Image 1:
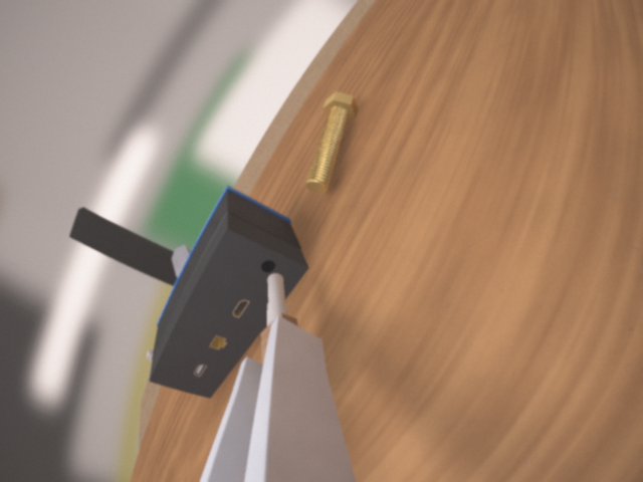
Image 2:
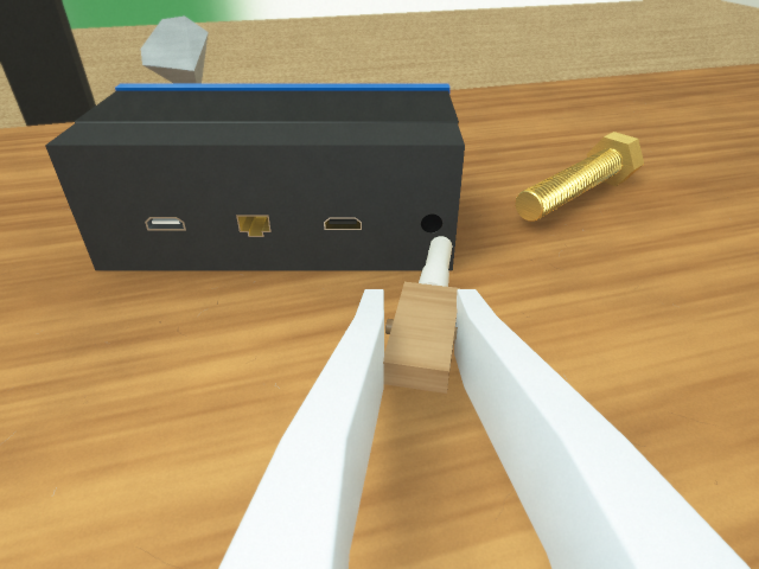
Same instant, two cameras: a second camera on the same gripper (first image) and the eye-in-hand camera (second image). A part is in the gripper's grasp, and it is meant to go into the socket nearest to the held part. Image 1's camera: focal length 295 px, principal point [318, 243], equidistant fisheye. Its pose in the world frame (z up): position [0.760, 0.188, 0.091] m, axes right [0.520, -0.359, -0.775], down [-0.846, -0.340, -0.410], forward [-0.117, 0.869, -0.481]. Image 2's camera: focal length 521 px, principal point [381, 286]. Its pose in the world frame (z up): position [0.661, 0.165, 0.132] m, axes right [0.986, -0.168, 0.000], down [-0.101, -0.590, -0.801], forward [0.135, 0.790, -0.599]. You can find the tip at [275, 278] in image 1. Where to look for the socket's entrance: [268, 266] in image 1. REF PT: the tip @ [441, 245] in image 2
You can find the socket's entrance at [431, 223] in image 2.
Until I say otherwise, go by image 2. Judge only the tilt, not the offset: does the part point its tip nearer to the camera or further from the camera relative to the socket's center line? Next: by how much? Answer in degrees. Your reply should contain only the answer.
Further, 2.5°
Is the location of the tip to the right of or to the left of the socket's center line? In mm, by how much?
Right, 2.4 mm
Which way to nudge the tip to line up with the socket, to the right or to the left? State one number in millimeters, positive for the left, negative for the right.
2.4
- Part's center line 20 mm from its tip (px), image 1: [277, 306]
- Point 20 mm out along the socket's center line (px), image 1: [273, 286]
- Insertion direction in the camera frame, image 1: [-0.27, -0.48, 0.84]
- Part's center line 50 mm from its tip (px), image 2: [424, 329]
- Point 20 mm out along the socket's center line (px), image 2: [435, 250]
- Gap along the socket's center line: 15.5 mm
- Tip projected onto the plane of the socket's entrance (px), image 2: [437, 225]
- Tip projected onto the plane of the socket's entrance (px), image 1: [271, 263]
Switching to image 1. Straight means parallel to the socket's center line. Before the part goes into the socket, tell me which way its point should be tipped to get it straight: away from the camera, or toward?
Away
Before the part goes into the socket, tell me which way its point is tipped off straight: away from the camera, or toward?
Toward
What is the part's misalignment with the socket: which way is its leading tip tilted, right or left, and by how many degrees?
Right, 7.8 degrees
